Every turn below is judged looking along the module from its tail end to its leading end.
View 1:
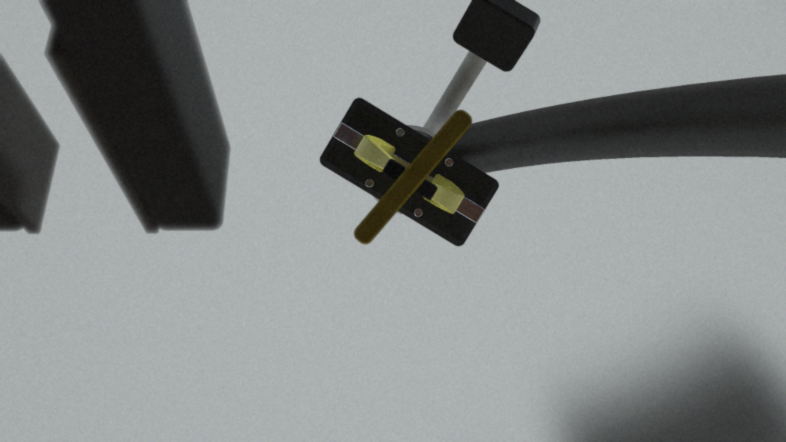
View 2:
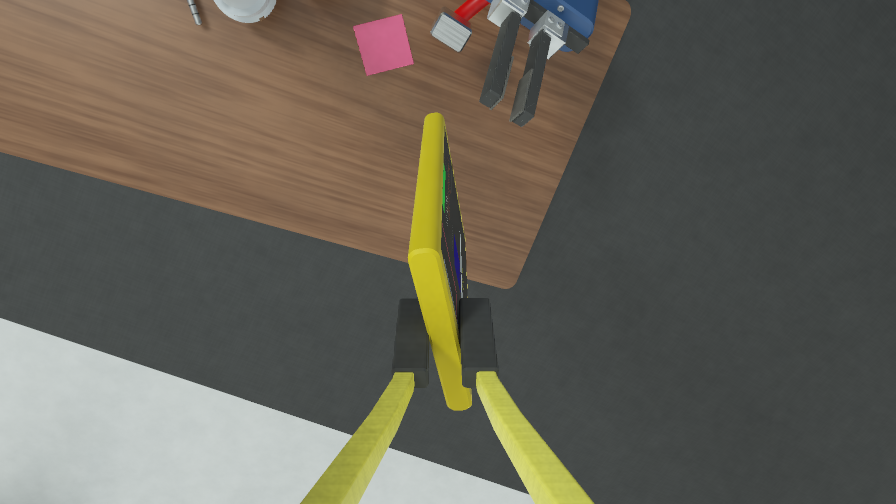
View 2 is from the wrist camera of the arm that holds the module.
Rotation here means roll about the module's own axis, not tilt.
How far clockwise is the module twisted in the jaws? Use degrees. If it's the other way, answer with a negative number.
-9

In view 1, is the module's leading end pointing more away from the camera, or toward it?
toward
